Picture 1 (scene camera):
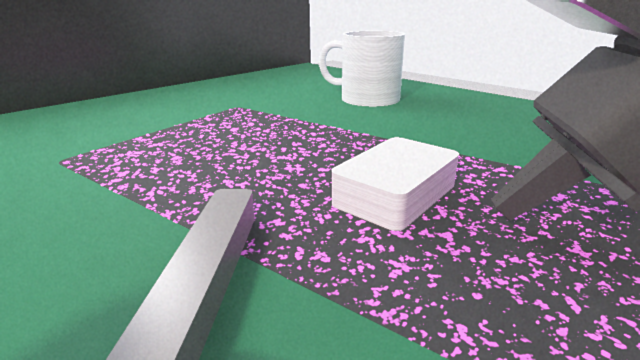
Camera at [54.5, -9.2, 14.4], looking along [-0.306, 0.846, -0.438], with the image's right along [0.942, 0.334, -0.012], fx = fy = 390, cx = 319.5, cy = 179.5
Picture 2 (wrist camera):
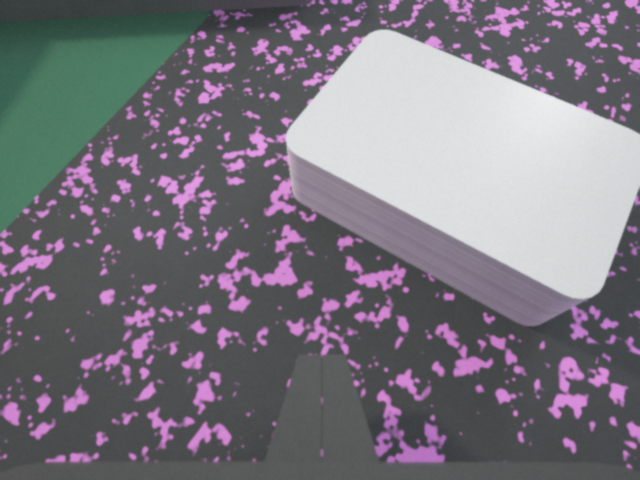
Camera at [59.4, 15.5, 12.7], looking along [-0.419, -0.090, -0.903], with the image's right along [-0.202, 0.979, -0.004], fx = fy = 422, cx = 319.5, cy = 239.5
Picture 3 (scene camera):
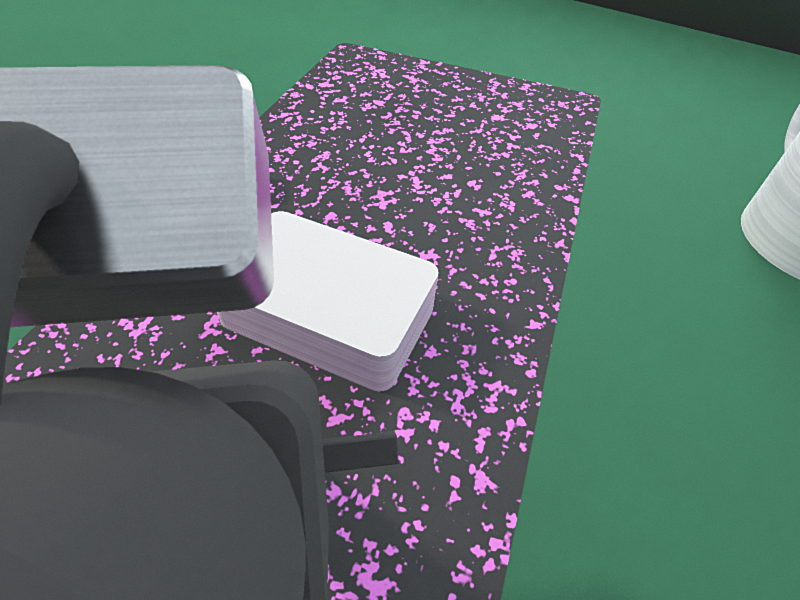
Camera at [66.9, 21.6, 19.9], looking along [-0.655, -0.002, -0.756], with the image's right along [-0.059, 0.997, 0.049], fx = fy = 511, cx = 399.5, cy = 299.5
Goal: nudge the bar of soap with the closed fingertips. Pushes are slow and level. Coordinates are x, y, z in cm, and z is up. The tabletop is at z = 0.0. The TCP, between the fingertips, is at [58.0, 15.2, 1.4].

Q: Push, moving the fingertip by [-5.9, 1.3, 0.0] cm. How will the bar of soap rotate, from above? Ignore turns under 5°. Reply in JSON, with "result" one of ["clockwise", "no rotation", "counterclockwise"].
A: {"result": "clockwise"}

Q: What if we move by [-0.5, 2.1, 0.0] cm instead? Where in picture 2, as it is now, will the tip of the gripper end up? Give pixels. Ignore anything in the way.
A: [405, 376]

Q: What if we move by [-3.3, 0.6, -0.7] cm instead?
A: [362, 274]

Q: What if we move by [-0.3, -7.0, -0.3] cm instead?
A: [81, 315]

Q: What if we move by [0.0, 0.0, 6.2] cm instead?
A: [321, 310]

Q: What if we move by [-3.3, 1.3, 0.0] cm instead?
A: [389, 270]

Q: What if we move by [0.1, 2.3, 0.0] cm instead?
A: [412, 401]
